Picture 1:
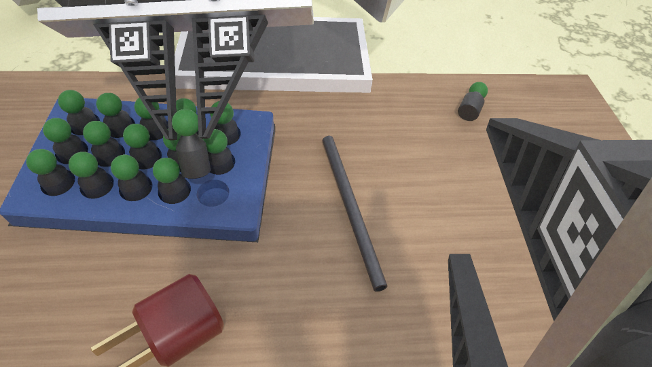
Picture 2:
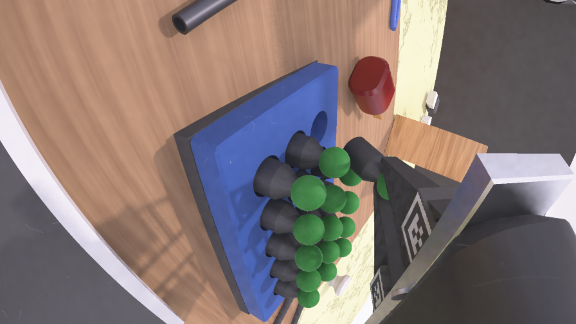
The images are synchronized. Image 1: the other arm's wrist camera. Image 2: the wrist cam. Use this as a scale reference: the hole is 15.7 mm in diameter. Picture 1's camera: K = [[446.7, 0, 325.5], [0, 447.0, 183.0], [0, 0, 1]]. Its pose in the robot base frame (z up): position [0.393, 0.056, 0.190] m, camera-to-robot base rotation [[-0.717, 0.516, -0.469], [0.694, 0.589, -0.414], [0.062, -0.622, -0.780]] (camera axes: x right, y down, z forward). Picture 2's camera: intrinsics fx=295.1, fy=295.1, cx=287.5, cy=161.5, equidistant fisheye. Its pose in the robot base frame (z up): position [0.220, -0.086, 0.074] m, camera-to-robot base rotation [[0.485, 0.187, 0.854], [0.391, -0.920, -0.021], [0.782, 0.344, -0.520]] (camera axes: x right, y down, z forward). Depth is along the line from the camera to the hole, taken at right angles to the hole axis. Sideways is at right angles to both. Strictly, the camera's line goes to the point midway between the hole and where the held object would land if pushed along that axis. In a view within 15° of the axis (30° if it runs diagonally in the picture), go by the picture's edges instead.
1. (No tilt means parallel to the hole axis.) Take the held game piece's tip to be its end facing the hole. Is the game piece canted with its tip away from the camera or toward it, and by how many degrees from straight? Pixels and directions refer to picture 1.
Tip toward the camera, 27°
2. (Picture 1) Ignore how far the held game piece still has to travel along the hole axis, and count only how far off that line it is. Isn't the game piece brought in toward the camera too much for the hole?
No
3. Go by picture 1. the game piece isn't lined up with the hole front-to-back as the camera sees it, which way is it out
back, away from the camera
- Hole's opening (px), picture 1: (213, 192)
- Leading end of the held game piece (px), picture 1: (196, 172)
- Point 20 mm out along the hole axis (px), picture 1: (206, 168)
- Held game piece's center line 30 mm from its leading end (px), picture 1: (183, 110)
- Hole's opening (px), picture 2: (319, 128)
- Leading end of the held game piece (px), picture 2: (352, 148)
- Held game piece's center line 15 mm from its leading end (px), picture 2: (375, 170)
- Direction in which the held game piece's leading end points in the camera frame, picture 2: [-0.50, -0.59, 0.63]
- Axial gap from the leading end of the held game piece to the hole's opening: 16.3 mm
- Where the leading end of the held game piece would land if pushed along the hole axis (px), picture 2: (318, 138)
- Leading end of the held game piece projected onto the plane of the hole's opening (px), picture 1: (202, 191)
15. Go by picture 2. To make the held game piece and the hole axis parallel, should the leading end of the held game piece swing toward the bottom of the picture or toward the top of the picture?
Down
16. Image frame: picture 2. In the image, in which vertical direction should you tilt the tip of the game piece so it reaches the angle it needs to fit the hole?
Down
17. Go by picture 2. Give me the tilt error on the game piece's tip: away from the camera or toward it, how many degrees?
Away from the camera, 18°
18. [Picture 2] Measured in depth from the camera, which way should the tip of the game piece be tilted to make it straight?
Toward the camera
